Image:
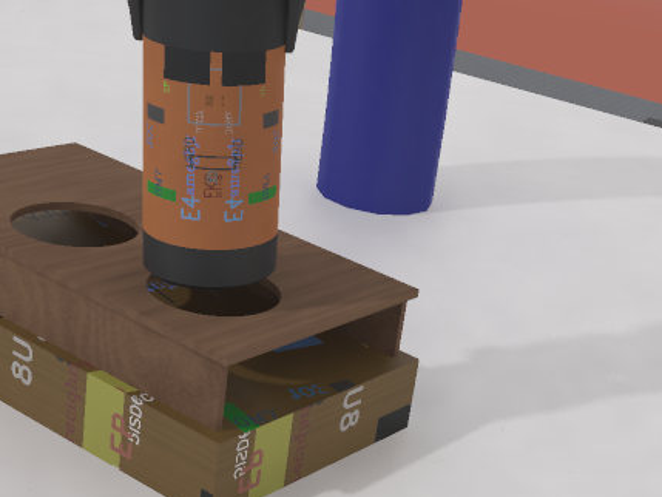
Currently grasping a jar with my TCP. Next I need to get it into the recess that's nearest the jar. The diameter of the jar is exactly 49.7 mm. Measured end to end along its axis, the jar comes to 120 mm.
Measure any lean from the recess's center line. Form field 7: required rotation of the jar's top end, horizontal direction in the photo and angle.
Right, 4°
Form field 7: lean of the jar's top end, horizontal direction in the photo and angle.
Left, 4°
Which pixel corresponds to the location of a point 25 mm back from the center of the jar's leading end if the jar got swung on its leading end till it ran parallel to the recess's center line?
x=216, y=204
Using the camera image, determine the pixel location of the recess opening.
x=214, y=288
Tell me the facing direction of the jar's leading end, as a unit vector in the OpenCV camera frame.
[-0.09, 0.90, 0.42]
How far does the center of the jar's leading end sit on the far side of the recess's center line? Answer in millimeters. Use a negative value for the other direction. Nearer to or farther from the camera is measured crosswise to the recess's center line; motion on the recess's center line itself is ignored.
-0.5
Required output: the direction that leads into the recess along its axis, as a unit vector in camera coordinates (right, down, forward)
[-0.17, 0.90, 0.41]
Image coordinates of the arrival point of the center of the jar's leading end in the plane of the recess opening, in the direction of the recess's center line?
x=207, y=288
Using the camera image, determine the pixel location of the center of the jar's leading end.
x=209, y=267
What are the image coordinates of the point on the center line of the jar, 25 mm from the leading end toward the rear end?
x=211, y=204
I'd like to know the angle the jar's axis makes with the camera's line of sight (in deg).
69 degrees
